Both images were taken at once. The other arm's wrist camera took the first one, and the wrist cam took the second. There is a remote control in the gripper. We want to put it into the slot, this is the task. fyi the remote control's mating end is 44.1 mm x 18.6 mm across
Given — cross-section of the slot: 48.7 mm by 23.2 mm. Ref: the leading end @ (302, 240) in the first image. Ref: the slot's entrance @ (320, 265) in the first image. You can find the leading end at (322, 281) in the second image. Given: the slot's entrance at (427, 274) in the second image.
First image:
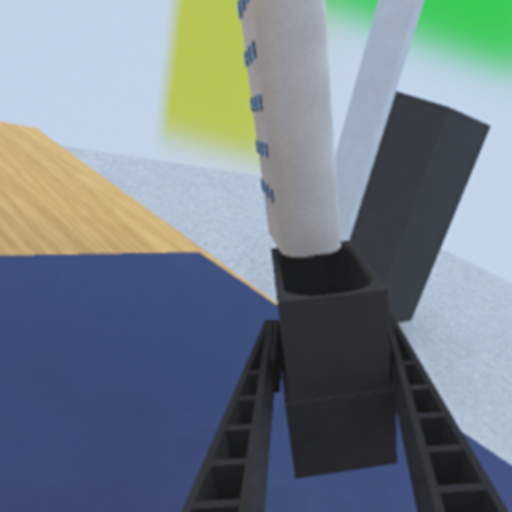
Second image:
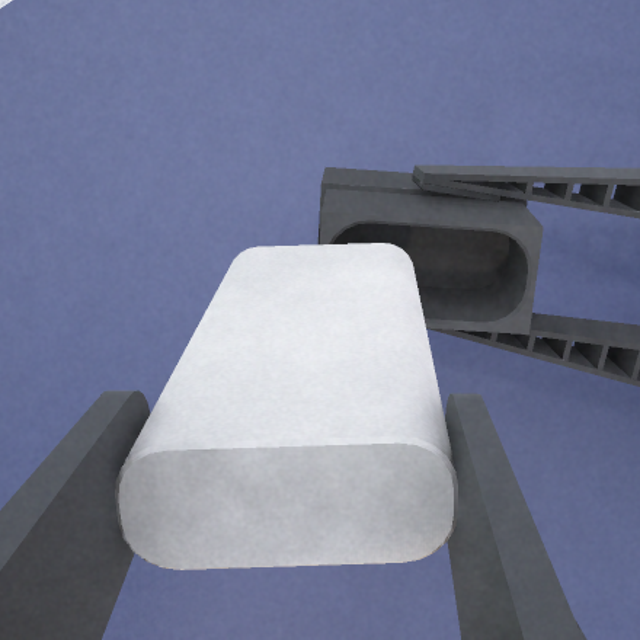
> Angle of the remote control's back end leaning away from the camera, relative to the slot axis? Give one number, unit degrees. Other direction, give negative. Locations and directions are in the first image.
0

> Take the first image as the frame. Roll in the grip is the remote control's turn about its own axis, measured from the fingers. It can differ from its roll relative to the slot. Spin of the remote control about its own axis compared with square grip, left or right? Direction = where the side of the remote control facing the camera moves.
Right
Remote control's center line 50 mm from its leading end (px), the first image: (284, 65)

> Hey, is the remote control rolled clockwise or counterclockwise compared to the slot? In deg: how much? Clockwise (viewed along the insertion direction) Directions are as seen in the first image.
Counterclockwise, 6°
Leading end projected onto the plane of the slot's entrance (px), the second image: (322, 279)
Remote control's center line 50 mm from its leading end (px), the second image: (309, 363)

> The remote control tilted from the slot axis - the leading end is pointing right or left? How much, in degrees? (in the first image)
0°

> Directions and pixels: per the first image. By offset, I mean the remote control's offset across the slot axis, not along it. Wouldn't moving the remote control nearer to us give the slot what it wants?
Yes
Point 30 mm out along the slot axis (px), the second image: (438, 316)
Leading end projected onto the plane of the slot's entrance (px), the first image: (302, 245)
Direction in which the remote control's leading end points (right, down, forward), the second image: [-0.01, -0.29, 0.96]
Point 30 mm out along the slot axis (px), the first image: (310, 154)
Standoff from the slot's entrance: 2 mm
